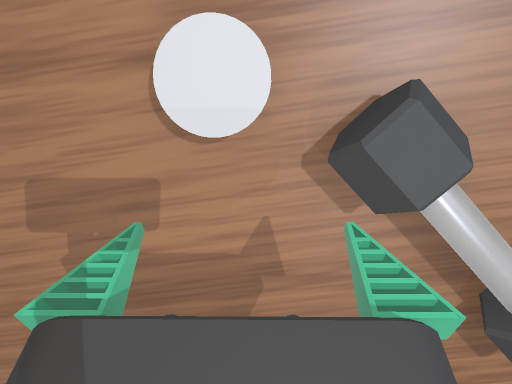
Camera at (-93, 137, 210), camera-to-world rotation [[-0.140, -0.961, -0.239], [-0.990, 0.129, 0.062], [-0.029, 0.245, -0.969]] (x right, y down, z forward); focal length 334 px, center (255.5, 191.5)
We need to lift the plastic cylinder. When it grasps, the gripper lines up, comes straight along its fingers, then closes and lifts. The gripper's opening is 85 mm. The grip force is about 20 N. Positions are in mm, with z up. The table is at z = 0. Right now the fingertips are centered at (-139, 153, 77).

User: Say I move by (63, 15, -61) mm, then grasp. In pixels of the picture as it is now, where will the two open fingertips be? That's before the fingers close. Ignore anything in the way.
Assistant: (130, 87) and (282, 85)

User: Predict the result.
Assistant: It's held firmly, and lifts cleanly.
